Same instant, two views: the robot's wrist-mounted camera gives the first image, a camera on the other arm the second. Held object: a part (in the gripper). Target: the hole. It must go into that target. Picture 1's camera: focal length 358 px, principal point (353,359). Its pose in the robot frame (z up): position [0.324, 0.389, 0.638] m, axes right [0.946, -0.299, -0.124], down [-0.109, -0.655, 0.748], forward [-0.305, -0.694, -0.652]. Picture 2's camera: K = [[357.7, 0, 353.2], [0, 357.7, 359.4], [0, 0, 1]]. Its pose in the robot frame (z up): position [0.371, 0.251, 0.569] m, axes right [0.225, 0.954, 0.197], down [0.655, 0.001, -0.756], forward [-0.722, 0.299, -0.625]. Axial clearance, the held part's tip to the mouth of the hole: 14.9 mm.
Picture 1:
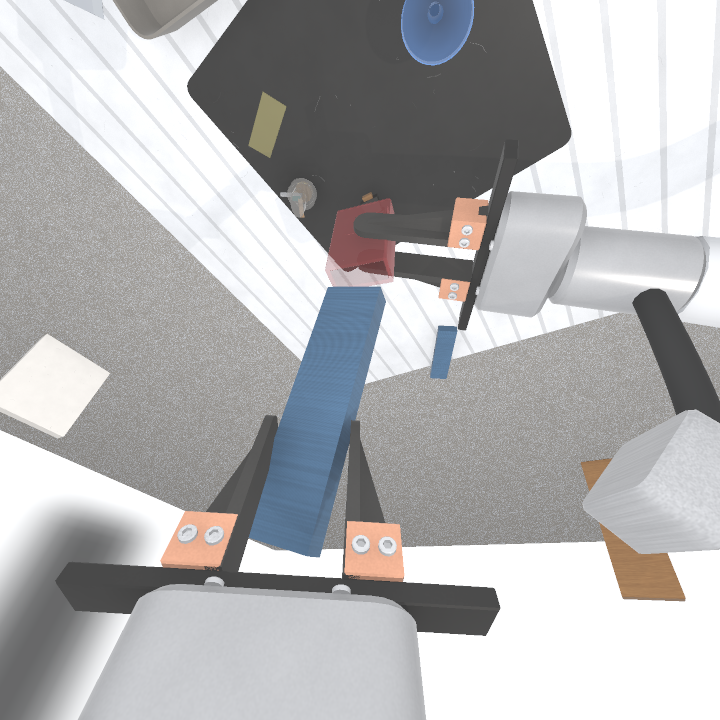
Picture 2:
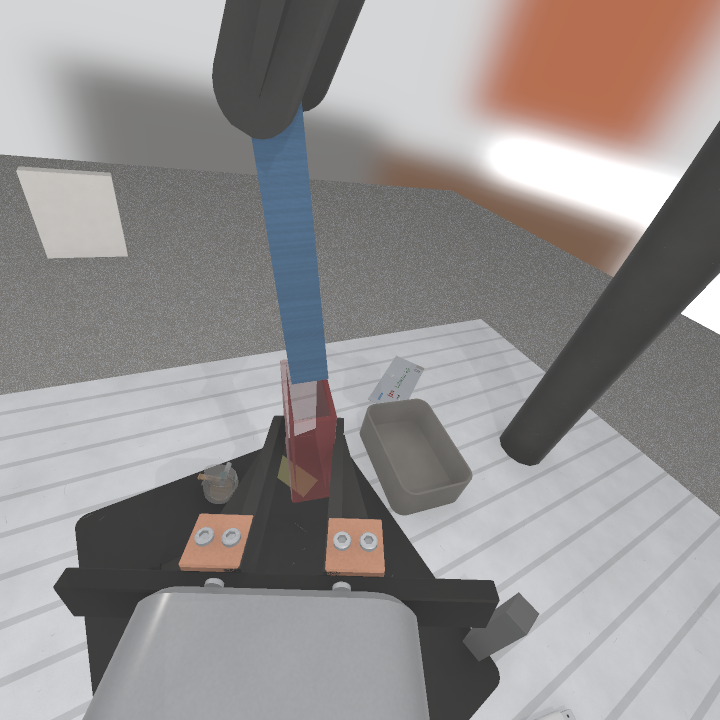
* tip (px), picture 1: (356,294)
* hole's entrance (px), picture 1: (359,275)
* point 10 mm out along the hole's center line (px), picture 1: (357,287)
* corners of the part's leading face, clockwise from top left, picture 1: (327,286), (380,286), (386,301), (335,301)
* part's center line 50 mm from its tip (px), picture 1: (332,373)
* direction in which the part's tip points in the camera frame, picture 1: [0.25, -0.87, 0.43]
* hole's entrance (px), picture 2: (306,387)
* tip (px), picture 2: (306,359)
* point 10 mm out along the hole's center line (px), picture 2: (306,369)
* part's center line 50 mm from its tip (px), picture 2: (287,220)
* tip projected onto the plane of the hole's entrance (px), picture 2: (306,387)
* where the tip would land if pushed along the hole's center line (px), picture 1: (359,275)
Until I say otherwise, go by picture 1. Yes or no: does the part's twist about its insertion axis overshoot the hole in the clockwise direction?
Yes
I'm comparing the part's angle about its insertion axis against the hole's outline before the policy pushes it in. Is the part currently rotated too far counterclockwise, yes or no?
No.
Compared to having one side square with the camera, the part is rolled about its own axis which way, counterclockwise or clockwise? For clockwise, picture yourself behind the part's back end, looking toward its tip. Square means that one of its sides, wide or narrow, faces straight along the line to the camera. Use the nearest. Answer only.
counterclockwise
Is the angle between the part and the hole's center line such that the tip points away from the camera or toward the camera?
toward
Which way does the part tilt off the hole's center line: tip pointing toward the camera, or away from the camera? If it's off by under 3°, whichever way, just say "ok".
toward
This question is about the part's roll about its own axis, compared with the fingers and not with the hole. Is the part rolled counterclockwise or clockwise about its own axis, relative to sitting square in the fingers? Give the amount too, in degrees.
counterclockwise, 20°
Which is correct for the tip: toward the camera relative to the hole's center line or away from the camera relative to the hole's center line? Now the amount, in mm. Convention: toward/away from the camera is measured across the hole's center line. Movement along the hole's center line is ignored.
0 mm
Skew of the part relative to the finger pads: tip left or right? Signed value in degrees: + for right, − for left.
11
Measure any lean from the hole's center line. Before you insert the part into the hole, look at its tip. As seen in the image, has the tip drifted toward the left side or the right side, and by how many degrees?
The right side, 8 degrees
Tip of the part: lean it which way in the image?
Left
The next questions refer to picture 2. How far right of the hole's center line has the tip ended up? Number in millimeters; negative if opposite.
0
